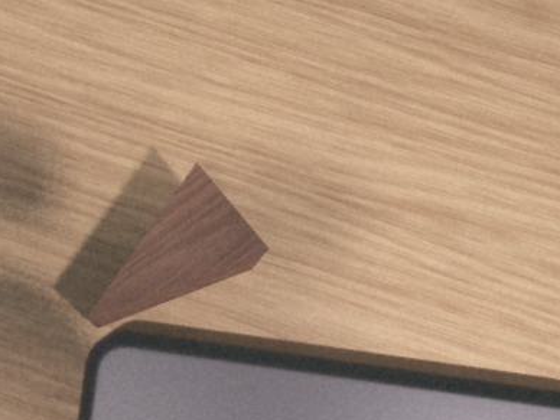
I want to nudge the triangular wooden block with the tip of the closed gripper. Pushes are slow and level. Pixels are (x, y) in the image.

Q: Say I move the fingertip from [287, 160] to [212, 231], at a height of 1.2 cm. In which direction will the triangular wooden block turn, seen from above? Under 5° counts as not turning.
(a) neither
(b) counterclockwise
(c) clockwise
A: a
